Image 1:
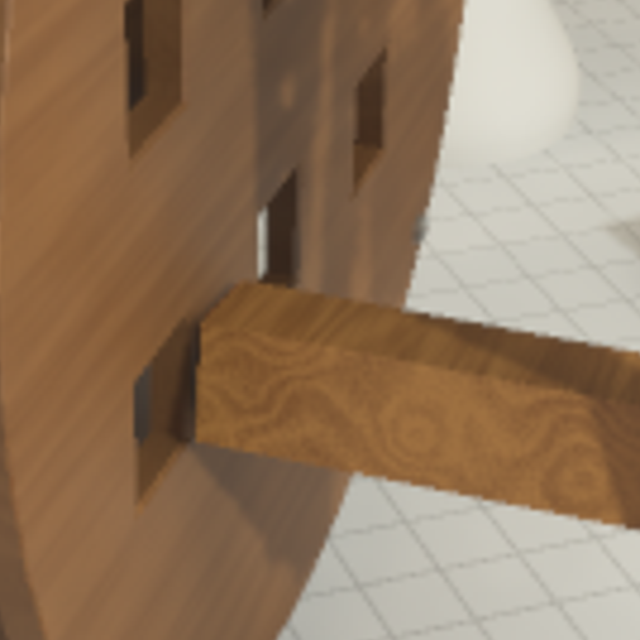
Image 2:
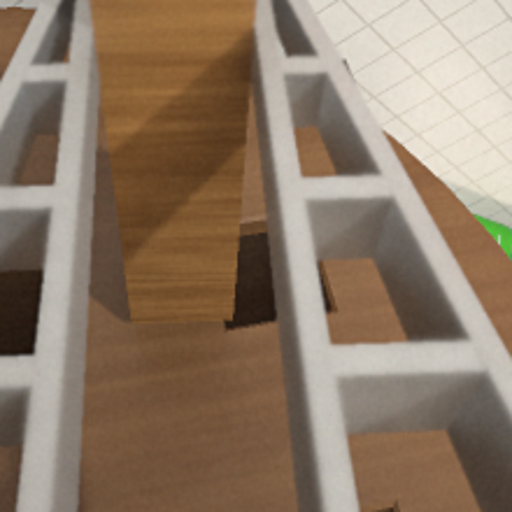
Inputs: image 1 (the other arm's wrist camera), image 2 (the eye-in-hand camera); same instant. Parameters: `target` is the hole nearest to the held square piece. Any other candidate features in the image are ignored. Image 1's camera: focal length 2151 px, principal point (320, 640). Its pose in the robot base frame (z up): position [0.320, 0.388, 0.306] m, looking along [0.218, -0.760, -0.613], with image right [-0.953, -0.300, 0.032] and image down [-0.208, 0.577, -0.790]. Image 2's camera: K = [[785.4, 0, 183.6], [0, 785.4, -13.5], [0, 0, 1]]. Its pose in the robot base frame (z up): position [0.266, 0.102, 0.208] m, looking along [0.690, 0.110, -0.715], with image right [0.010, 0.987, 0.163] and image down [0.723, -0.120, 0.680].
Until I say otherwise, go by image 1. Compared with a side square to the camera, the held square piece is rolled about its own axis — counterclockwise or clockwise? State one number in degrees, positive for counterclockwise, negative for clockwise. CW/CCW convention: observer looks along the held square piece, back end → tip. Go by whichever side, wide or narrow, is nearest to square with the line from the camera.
+24
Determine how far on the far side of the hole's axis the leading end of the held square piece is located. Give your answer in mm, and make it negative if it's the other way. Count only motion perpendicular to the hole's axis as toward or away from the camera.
+15
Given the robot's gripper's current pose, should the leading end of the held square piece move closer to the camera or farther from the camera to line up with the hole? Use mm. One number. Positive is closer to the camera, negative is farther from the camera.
+15
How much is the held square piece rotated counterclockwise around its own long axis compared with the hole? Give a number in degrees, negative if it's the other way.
-8
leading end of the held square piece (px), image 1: (215, 358)
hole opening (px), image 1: (163, 413)
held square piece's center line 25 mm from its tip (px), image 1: (369, 388)
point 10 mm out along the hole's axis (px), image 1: (226, 425)
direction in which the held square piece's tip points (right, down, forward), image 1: [-0.95, -0.21, 0.22]
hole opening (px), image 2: (266, 266)
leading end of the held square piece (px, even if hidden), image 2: (180, 275)
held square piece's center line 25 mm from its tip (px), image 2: (179, 210)
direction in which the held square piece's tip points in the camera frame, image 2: [0.01, 0.72, 0.69]
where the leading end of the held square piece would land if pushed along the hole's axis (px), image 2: (181, 279)
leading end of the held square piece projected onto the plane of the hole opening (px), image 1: (204, 356)
